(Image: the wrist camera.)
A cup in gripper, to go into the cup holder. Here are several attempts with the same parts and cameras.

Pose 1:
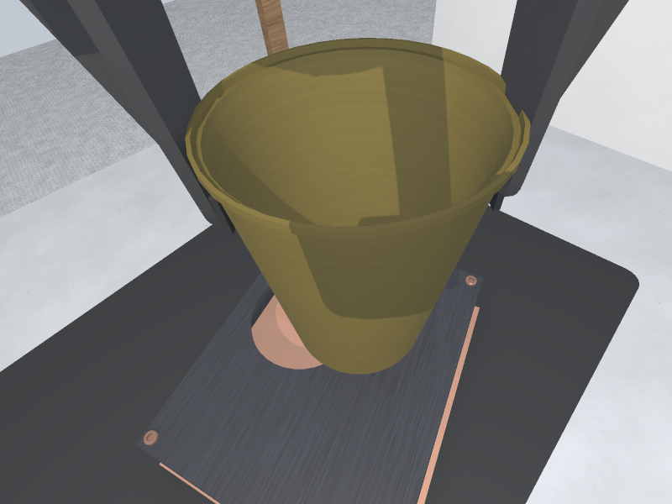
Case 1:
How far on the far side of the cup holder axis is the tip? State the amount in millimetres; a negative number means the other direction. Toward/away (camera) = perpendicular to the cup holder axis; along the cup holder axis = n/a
-24
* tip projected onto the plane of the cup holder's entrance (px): (360,343)
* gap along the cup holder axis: 32 mm

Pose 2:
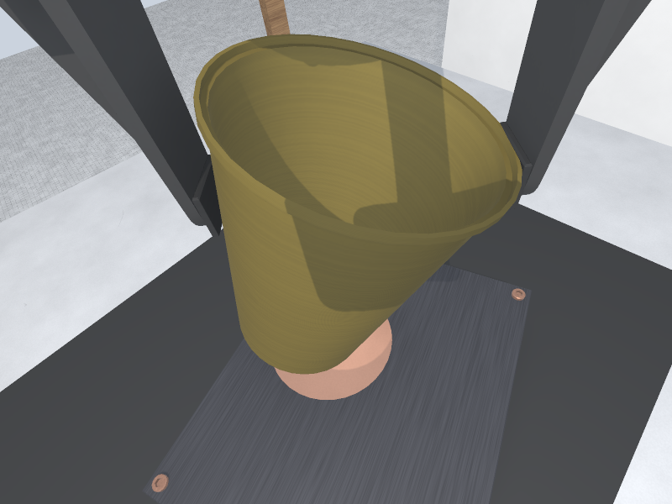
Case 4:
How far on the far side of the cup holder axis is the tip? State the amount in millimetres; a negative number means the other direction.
3
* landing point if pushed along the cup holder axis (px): (312,335)
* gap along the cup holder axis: 23 mm

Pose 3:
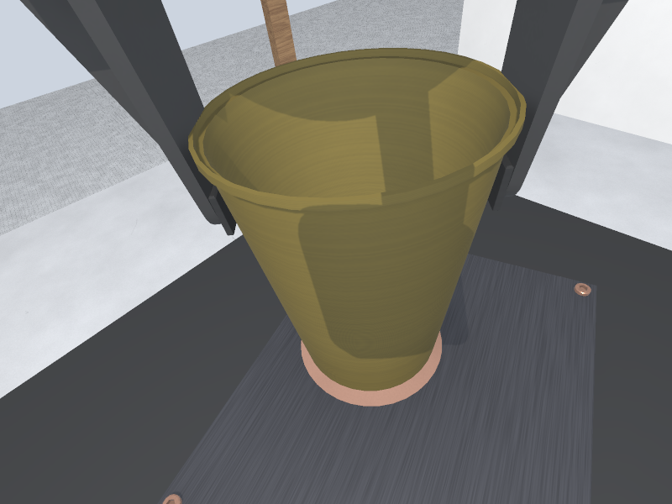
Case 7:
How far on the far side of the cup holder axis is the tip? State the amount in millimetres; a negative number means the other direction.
2
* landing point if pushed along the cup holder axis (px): (369,330)
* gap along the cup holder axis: 2 mm

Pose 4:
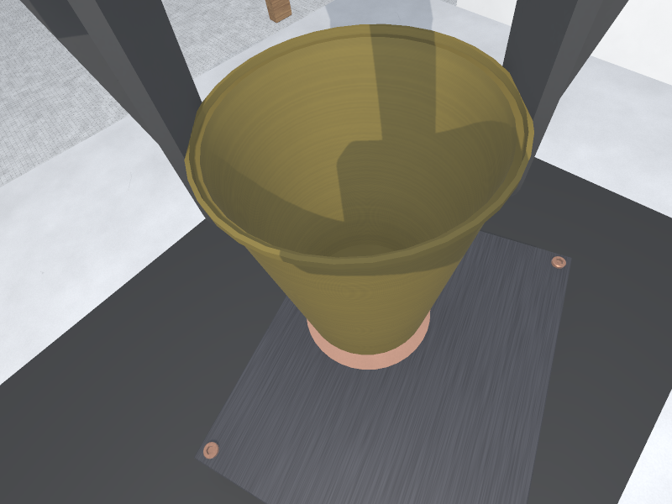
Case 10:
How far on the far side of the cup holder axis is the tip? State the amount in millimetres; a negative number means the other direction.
1
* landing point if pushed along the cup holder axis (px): (366,304)
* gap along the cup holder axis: 12 mm

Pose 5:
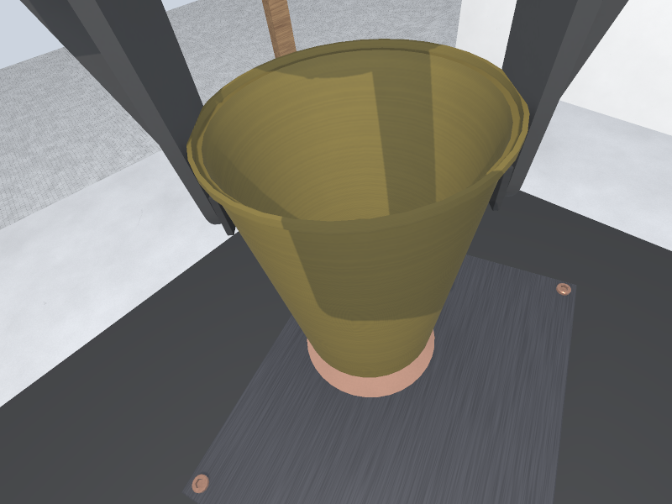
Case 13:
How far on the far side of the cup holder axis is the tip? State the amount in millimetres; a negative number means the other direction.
0
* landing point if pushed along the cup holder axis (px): (369,331)
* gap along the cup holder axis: 15 mm

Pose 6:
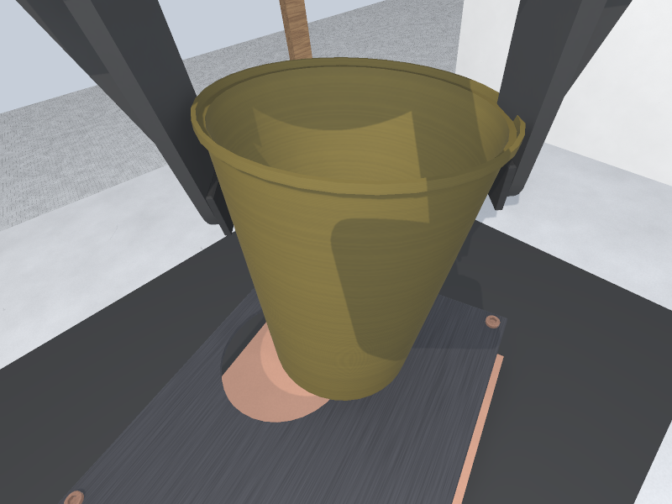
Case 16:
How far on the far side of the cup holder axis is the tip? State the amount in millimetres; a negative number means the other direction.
-9
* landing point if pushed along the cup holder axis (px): (344,352)
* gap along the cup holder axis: 13 mm

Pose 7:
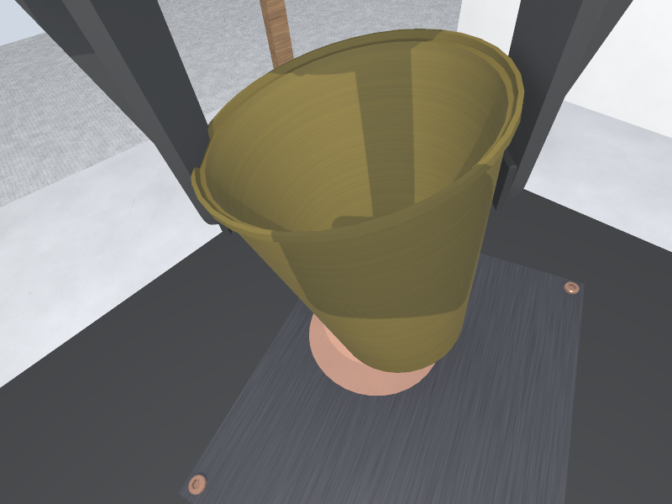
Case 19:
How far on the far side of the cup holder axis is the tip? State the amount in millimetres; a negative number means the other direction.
4
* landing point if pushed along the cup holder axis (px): (396,322)
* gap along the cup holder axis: 11 mm

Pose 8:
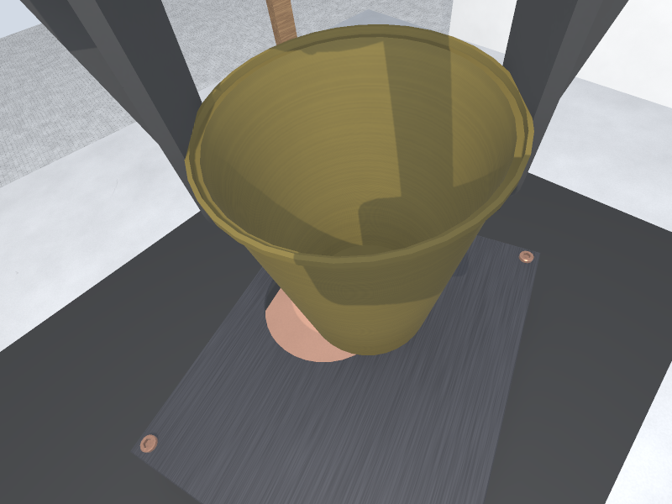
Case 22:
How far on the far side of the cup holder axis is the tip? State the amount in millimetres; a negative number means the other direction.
-3
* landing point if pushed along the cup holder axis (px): (367,297)
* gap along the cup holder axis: 3 mm
